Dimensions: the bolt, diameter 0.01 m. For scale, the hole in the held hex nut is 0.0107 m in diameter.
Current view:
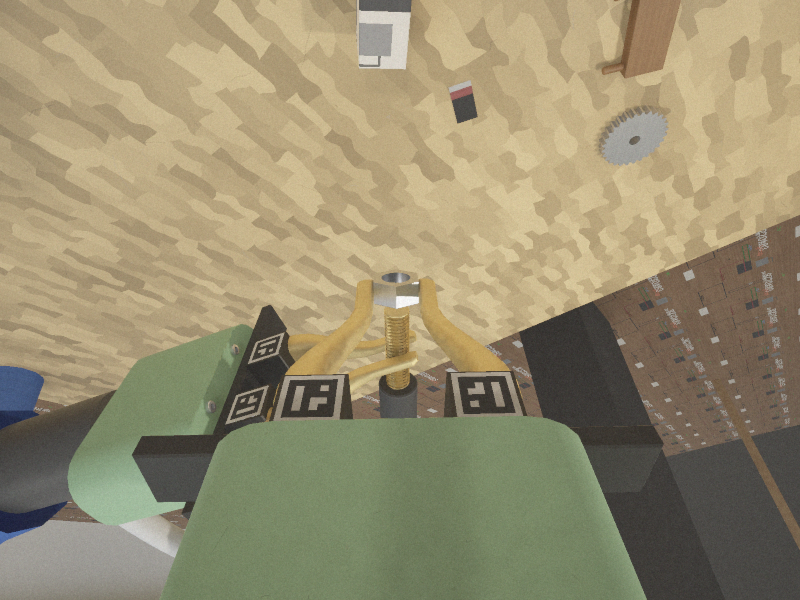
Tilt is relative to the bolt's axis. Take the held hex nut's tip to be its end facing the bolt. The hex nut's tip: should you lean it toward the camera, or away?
away
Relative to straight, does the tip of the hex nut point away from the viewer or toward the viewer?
toward
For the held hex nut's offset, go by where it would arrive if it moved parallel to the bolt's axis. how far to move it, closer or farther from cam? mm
farther, 2.1 mm
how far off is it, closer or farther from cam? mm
closer, 2.1 mm
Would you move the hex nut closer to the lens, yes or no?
No
